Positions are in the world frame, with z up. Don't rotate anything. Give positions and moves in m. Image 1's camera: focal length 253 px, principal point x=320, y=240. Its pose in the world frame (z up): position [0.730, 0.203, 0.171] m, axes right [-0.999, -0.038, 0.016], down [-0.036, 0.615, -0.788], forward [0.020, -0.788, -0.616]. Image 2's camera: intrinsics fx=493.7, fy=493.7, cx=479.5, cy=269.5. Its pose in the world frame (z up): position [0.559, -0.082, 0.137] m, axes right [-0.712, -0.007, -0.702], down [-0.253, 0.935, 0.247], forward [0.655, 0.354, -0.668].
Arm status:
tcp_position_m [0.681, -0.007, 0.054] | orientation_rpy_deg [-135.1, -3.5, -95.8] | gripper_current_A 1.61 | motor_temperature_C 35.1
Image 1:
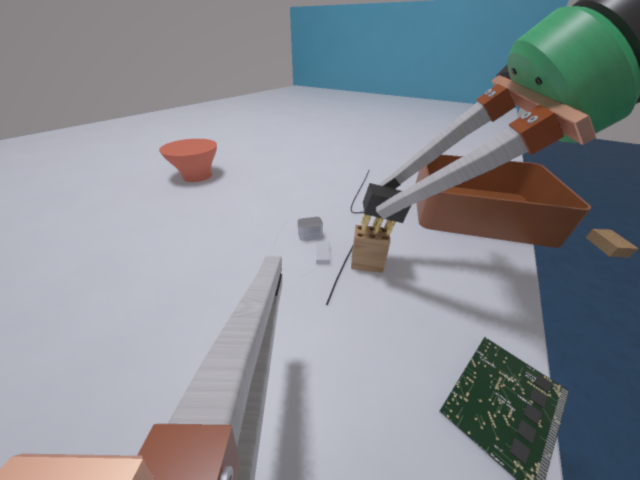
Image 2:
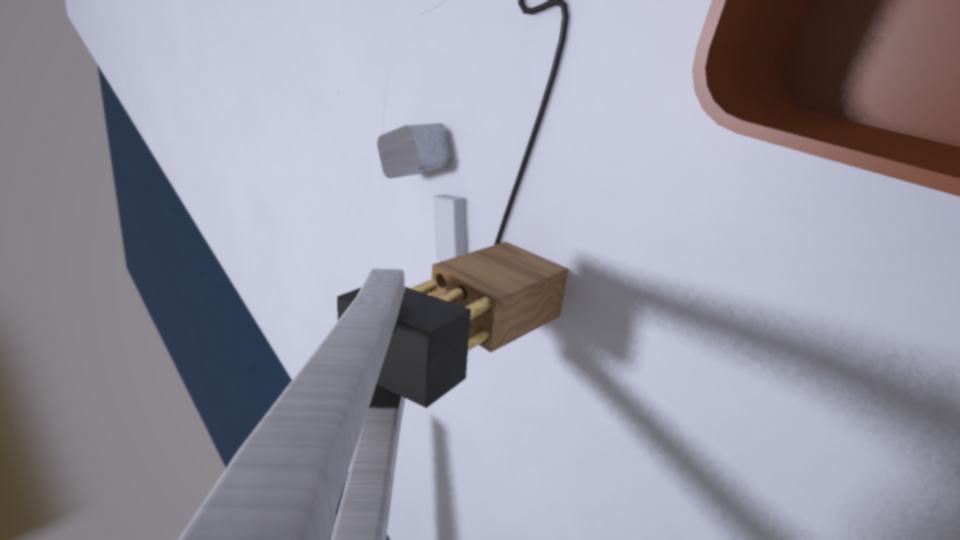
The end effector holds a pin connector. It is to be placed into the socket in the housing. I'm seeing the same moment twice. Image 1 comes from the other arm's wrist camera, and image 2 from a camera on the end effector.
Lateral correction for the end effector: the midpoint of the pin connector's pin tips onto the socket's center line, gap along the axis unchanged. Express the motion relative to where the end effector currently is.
[0.002, 0.001, 0.000]
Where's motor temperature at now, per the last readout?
35.1 C
